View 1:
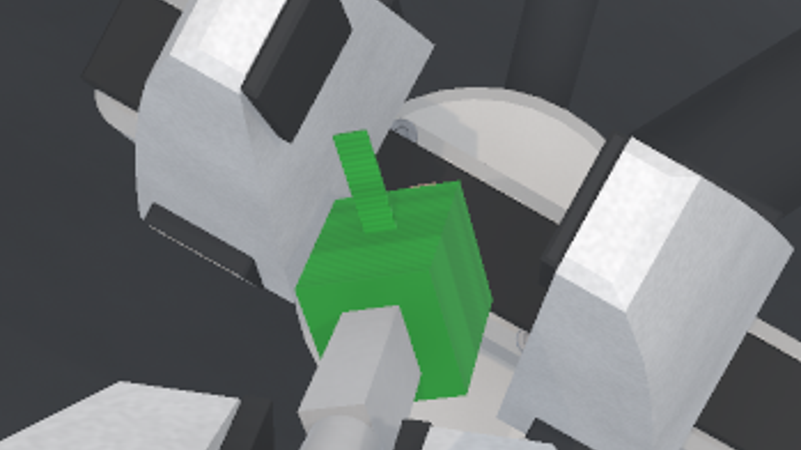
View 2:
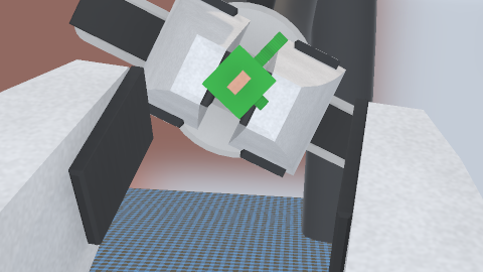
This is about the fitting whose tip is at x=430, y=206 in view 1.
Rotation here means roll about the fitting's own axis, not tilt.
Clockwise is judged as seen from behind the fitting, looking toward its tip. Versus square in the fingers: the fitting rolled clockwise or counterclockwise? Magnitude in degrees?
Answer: Counterclockwise, 18°

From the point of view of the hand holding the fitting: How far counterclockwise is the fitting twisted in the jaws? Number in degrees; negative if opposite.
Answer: 18
